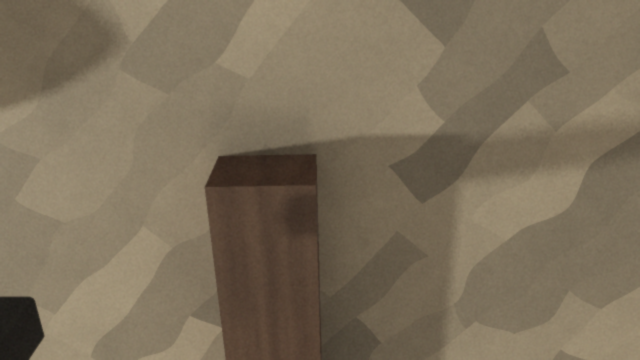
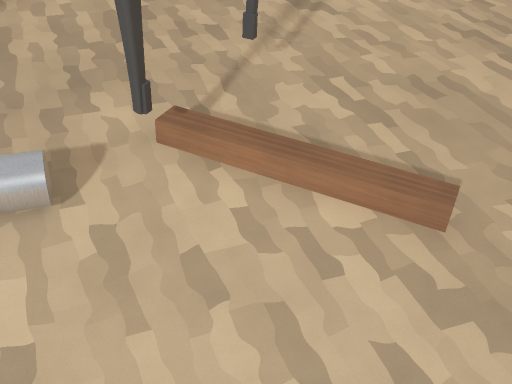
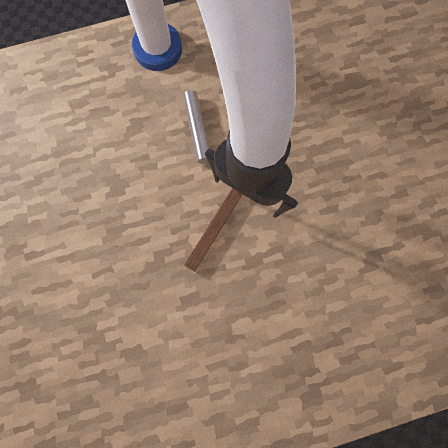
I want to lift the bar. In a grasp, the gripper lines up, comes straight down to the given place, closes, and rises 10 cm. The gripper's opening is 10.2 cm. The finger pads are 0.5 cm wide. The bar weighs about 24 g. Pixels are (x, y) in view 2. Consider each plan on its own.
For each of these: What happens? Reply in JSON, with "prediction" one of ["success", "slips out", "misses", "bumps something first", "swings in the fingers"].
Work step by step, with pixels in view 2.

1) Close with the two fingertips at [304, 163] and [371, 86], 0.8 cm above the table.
Way in: a finger hits the bar at [311, 156].
Answer: {"prediction": "bumps something first"}

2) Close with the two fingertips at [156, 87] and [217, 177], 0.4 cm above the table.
Way in: clear.
The fingers overlap it by 1.0 cm from their tips.
They meet a corner or a slope.
That's too steep for friction to hold.
Answer: {"prediction": "slips out"}

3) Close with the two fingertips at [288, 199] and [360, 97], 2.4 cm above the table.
Way in: clear.
Between the pads: nothing. They close 1.0 cm short of it.
Answer: {"prediction": "misses"}
